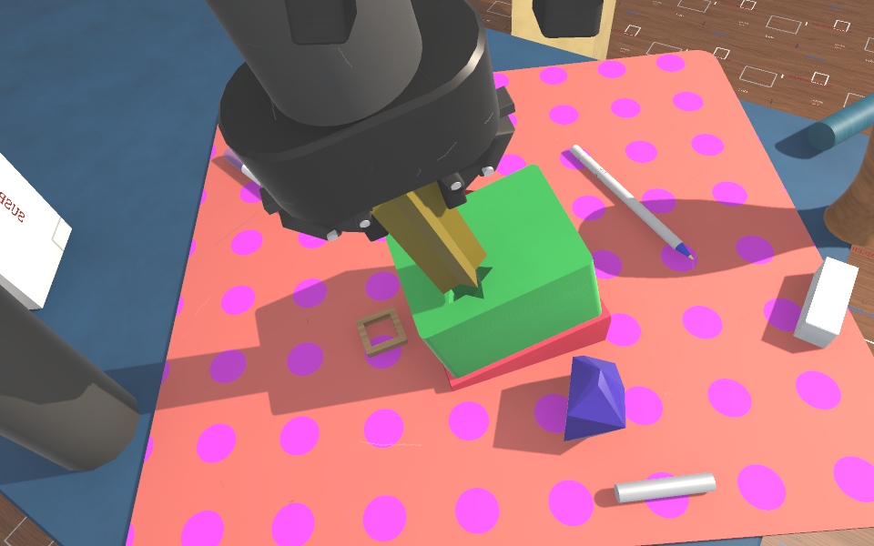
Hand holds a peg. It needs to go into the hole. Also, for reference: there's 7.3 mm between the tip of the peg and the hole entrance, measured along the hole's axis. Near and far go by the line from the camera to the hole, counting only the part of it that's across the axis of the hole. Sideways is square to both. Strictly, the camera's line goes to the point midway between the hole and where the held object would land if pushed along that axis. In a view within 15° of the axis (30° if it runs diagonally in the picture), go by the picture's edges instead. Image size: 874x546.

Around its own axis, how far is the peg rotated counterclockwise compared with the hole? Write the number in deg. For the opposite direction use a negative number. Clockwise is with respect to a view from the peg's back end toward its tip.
-1
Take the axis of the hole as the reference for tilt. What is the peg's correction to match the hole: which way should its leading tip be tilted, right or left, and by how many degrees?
Left, 5 degrees
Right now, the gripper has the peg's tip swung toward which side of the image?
Right
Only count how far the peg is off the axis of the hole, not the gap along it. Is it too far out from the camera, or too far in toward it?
Too far out from the camera, 2 mm.
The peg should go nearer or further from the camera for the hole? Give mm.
Nearer, 2 mm.
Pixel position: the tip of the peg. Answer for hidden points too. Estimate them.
(460, 269)
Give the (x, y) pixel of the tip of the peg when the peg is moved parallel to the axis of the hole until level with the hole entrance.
(464, 276)
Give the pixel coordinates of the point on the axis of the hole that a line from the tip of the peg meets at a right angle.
(461, 273)
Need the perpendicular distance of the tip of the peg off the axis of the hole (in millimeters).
2 mm
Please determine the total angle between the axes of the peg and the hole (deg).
5°
